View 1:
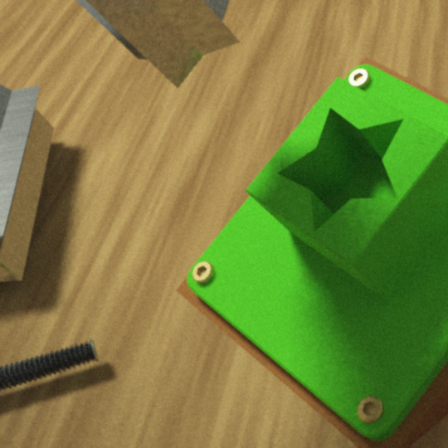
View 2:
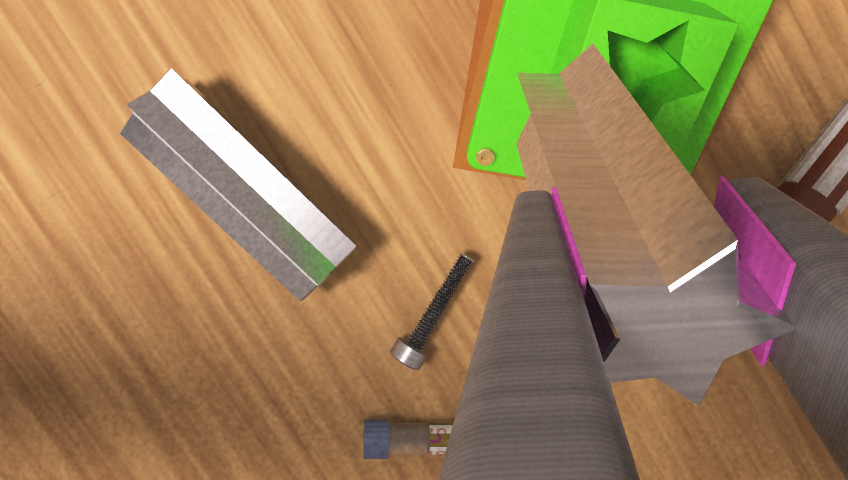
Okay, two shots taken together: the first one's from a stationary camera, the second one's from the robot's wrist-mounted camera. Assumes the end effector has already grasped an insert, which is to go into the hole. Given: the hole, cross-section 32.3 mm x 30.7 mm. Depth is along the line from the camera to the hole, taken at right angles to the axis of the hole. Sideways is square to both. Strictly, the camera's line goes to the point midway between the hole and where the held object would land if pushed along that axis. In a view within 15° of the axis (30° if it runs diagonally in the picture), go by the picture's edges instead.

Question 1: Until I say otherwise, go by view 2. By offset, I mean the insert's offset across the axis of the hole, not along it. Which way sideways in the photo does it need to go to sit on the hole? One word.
right
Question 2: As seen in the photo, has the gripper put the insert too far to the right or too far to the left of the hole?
It has put it too far to the left.
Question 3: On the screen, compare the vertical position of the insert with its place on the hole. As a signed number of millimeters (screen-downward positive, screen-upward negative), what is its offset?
-5 mm
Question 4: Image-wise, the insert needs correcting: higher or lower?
Lower
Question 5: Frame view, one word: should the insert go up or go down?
down
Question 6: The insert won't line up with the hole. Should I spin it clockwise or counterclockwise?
Spin it 15° clockwise.
